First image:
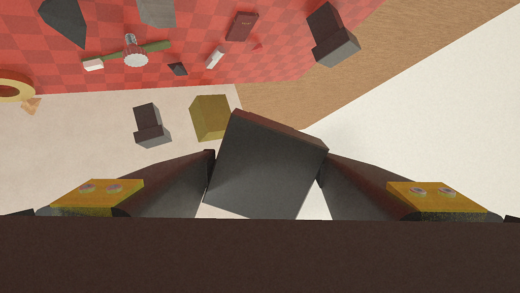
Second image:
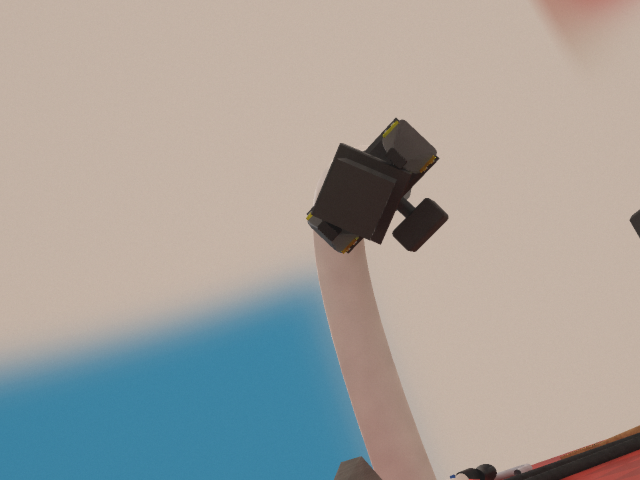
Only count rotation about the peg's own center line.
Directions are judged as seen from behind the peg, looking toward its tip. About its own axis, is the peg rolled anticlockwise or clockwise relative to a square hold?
clockwise
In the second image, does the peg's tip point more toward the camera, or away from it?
toward
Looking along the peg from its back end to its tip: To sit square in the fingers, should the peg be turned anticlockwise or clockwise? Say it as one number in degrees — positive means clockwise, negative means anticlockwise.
-20
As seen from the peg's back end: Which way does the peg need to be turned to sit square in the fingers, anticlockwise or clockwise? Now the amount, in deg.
20° anticlockwise
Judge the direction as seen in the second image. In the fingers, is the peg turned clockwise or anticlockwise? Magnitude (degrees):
20° anticlockwise
